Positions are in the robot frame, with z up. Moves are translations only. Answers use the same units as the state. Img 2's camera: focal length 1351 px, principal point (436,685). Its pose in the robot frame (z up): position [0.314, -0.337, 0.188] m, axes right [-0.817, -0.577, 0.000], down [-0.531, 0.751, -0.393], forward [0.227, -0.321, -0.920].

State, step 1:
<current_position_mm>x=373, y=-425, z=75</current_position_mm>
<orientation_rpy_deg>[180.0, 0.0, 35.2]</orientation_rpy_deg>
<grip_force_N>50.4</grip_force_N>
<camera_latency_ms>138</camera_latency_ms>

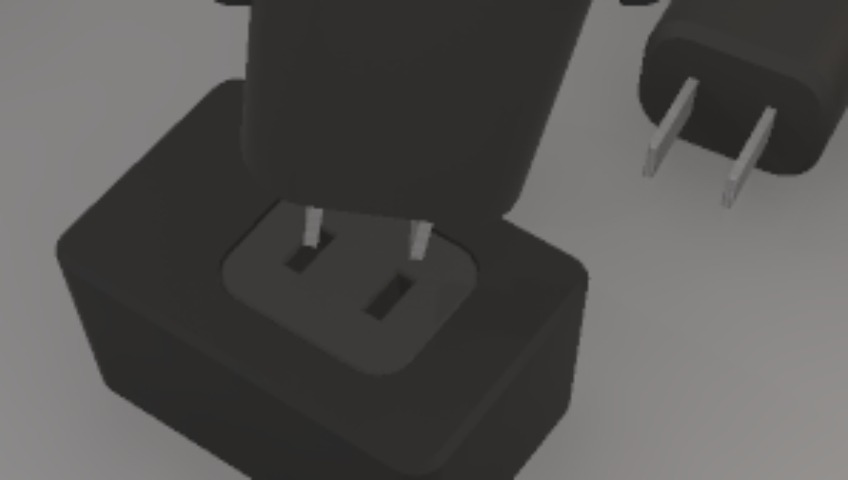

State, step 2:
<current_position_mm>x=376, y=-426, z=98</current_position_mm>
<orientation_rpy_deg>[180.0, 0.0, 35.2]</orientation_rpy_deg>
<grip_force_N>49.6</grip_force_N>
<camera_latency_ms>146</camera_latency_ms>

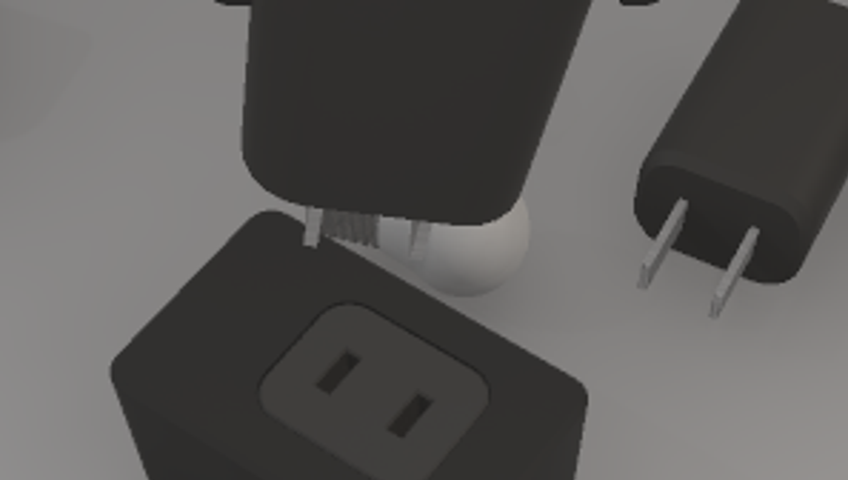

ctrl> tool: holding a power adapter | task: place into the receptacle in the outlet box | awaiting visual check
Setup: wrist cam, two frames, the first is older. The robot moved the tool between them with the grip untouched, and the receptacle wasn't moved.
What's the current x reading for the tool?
376 mm

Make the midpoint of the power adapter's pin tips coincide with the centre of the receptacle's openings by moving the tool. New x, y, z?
x=376, y=-426, z=66
